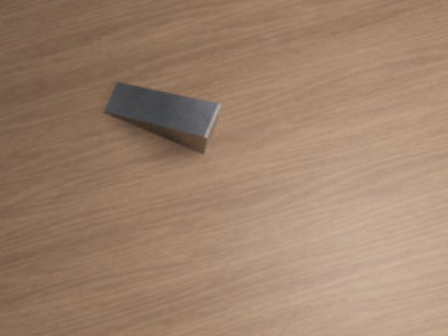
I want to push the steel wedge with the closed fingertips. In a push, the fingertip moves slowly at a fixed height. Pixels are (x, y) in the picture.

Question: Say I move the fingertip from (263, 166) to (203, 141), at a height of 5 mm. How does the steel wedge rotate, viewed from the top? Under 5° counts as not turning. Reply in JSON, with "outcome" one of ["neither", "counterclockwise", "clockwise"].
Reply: {"outcome": "neither"}
